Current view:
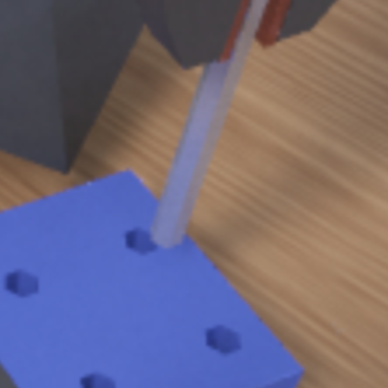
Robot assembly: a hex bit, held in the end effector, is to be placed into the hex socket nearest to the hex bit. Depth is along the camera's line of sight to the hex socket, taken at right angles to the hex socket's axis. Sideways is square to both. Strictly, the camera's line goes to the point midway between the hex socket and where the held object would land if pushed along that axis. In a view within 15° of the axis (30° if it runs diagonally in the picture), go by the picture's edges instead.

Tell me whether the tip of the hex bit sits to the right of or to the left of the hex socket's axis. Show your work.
Tip at (165, 236), hex socket at (141, 241)
Gap along the axis ≈ 2.9 mm
Pushed straight in, it lands at (161, 248)
Its miss has a component of 21.8 px right
Scale that way ≈ 6.01 px/mm
Offset = 21.8 / 6.01 = 3.6 mm
Final answer: right

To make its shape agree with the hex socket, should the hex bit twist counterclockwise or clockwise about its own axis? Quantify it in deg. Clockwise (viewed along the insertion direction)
Unclear from this view: probably between 24° clockwise and 11° counterclockwise. A closer look or another angle would help.
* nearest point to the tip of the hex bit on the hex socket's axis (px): (144, 229)
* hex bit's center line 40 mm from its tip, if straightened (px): (225, 61)
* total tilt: 5°
